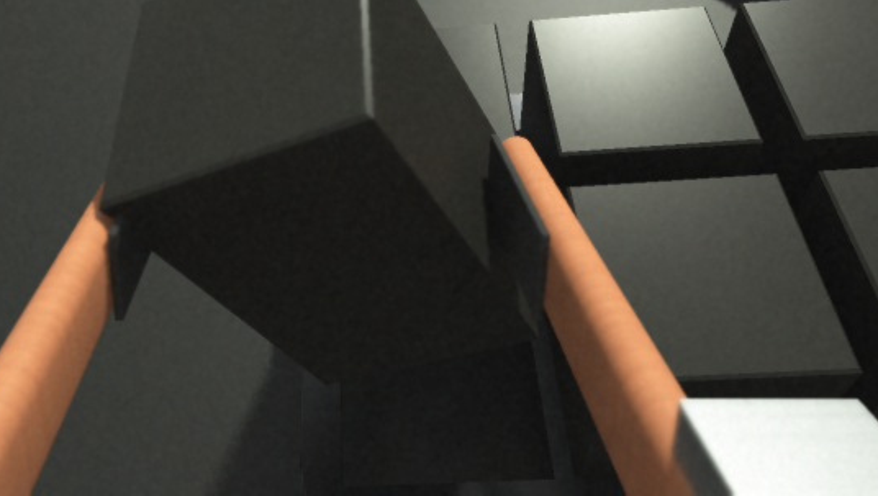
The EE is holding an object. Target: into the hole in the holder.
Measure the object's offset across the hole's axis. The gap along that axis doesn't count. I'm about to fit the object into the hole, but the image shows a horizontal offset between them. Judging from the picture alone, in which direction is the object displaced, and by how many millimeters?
Left, 2.5 mm.
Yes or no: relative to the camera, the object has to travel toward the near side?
Yes
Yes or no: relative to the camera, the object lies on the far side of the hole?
Yes
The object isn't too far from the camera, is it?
Yes, it is.
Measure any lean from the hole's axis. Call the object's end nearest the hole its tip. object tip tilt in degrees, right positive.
21
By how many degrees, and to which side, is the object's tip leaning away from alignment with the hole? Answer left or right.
21 degrees, right
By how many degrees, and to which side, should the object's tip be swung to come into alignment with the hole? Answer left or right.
21 degrees, left
